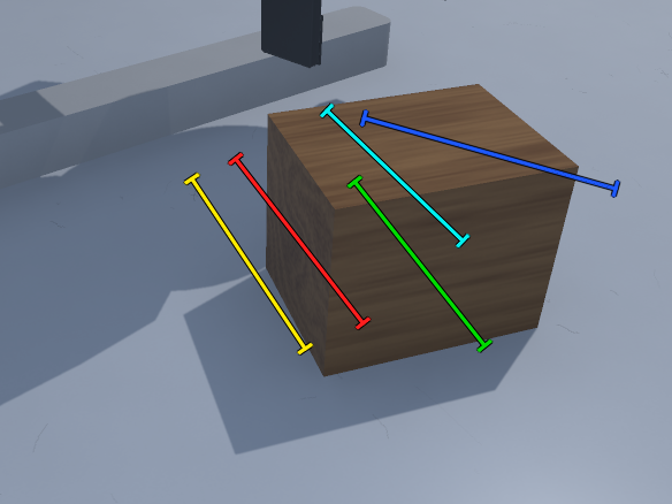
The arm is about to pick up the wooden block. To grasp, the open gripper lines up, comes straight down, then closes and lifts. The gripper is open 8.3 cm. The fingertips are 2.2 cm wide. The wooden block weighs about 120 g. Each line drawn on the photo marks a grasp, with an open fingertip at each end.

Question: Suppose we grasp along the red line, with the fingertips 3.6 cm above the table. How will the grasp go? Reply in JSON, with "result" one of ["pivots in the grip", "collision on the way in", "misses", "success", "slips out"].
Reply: {"result": "success"}
